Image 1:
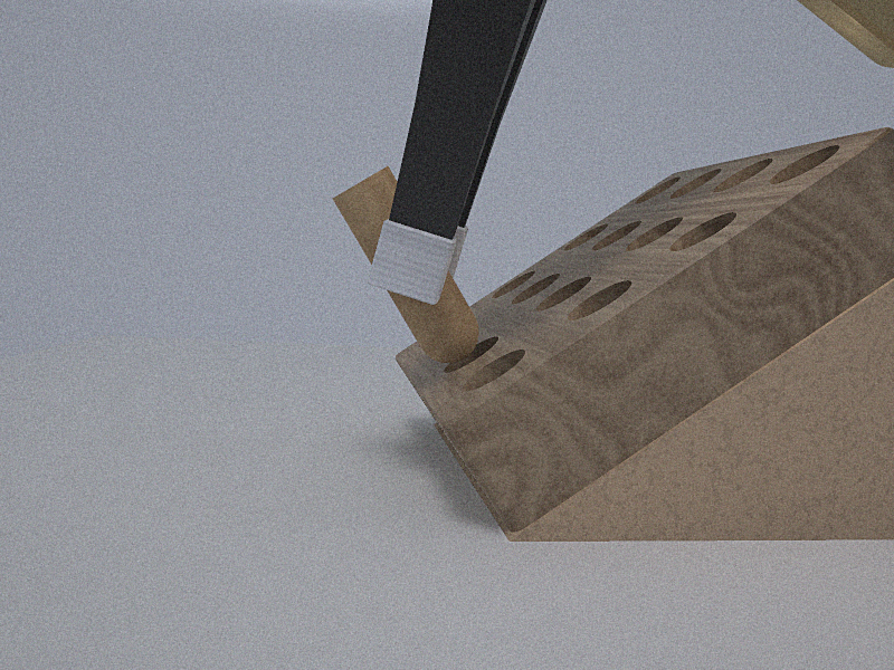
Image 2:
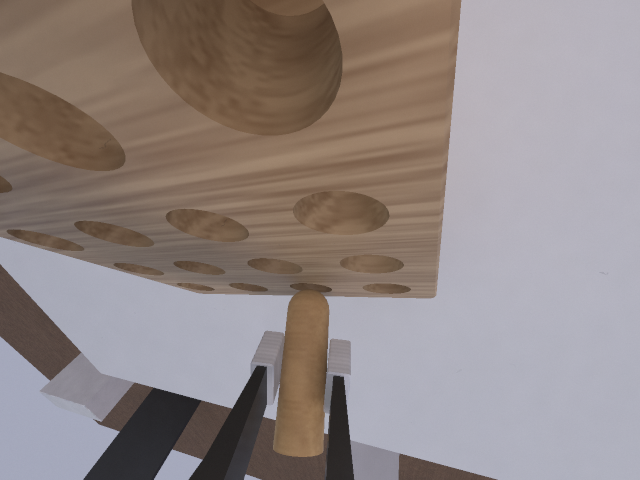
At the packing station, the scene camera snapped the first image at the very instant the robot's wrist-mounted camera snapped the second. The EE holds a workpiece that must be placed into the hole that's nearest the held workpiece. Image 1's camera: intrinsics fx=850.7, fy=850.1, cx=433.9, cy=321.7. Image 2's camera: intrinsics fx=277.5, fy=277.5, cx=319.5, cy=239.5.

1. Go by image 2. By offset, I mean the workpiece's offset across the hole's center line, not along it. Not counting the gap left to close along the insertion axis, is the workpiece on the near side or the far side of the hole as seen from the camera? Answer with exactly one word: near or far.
far
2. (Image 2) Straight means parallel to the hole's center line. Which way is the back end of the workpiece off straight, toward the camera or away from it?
Toward the camera, by 3°.
